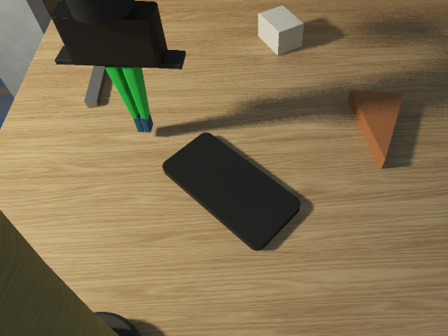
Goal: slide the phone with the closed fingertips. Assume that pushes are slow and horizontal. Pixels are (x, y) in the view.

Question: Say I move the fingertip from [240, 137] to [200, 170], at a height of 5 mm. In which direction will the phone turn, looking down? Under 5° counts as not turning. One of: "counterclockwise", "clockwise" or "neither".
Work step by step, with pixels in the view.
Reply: In the view, it goes mostly left.
The center of mass is at [229, 185].
The push's line passes above the center of mass.
Pushing left, above the center of mass, turns it counterclockwise.
Answer: counterclockwise
